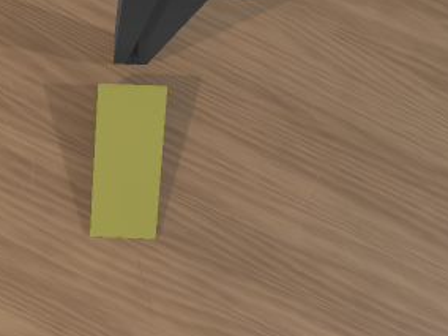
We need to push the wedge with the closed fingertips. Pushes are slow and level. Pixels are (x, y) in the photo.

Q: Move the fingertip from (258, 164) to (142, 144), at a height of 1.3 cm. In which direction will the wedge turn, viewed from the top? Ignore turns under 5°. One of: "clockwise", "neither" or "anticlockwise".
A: neither
